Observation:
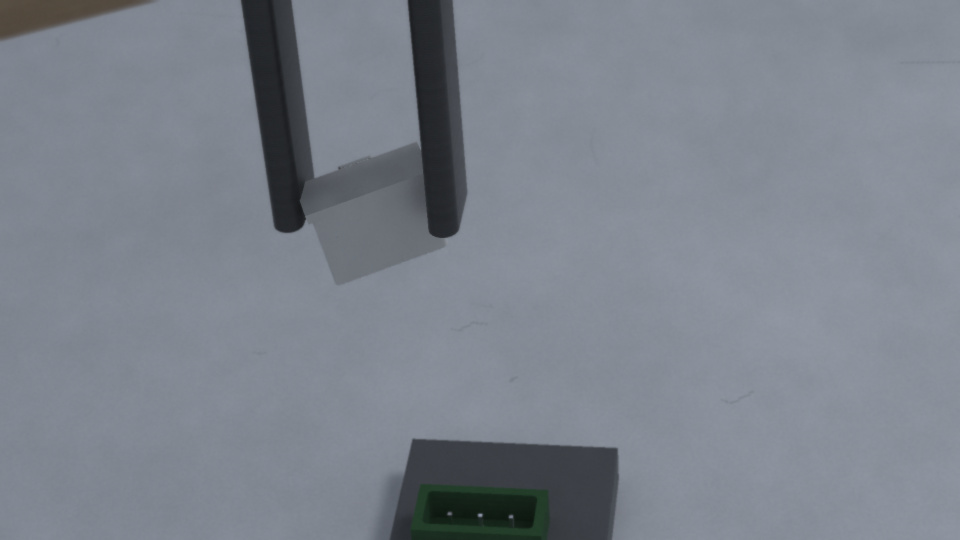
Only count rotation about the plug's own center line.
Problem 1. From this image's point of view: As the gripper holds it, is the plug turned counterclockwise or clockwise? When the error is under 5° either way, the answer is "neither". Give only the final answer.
counterclockwise
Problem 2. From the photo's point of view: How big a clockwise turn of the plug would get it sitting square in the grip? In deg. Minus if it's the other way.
23
